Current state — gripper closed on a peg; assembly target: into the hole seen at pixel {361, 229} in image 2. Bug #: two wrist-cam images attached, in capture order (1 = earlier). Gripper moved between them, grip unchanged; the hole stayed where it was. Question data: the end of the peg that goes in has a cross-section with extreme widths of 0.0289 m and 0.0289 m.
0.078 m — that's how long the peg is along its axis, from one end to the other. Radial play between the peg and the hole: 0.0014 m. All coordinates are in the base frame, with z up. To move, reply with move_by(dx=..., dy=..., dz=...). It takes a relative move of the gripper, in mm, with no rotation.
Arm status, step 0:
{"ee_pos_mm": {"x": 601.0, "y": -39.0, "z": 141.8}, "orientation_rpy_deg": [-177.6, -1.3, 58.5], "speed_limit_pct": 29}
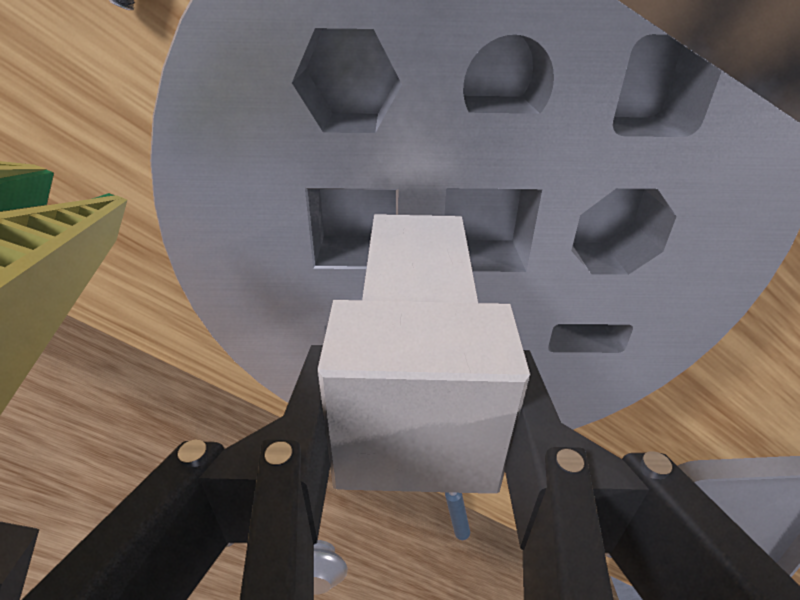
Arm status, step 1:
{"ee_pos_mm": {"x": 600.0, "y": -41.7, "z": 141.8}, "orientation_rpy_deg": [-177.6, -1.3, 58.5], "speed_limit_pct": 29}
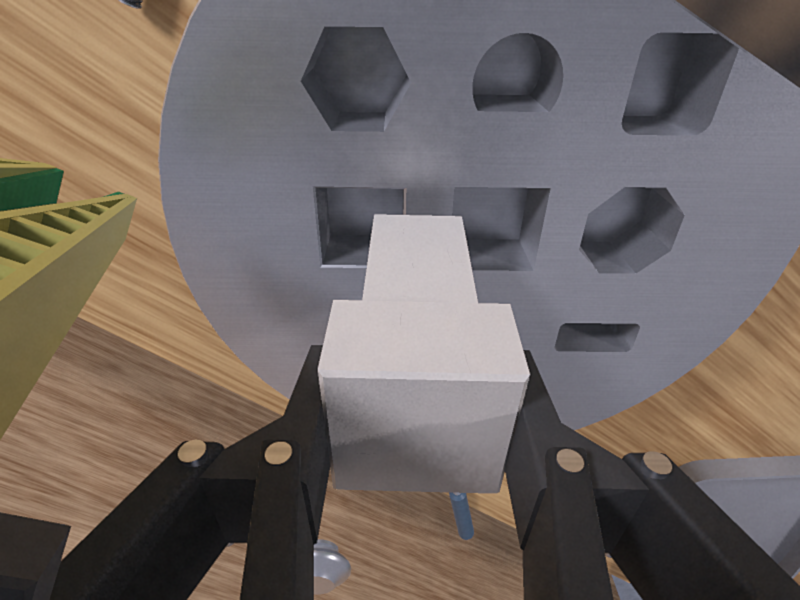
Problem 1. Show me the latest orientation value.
[-177.6, -1.3, 58.5]
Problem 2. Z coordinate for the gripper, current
141.8
